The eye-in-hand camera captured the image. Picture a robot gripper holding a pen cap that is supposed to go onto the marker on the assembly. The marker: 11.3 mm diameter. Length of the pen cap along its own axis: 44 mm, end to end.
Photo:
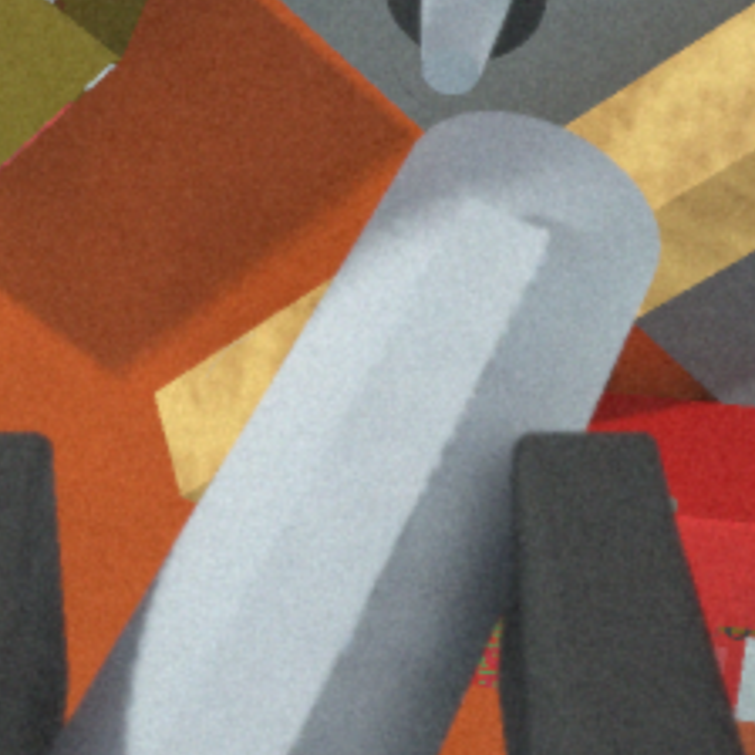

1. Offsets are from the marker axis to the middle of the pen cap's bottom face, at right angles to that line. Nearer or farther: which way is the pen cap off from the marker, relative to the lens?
Nearer
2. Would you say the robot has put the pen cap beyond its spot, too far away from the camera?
No
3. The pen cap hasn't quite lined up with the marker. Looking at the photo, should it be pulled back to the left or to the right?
It should be pulled back to the left.
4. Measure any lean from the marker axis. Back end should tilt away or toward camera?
toward
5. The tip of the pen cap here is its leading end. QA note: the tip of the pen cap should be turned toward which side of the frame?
Left
